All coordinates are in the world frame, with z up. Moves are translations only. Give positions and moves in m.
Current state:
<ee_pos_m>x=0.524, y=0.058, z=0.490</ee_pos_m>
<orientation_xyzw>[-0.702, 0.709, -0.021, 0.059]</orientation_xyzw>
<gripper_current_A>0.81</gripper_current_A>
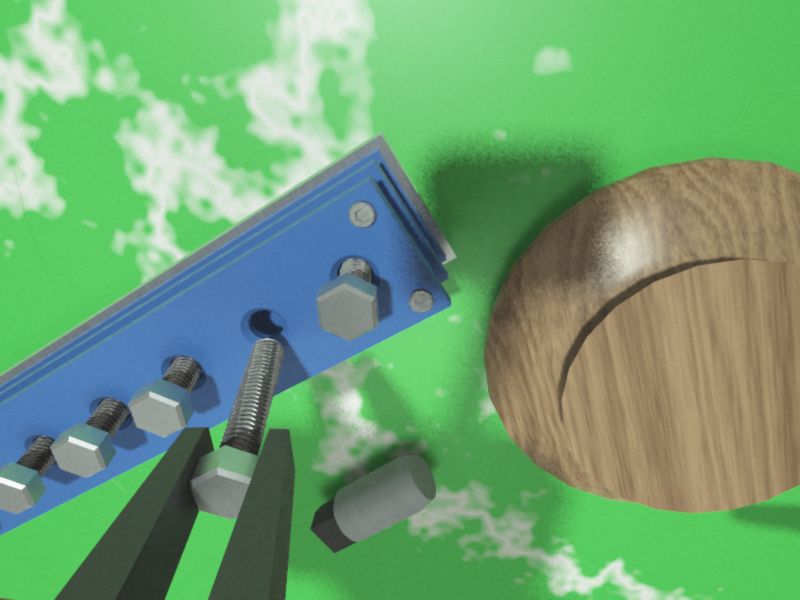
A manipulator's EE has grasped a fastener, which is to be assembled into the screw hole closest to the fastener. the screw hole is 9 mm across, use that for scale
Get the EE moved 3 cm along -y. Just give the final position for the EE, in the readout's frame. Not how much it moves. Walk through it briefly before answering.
Now at x=0.524, y=0.058, z=0.490
Move by x=0.000, y=-0.030, z=0.000
x: 0.524 + 0.000 = 0.524
y: 0.058 - 0.030 = 0.028
z: 0.490 + 0.000 = 0.490
Answer: x=0.524, y=0.028, z=0.490
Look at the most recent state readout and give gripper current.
0.81 A
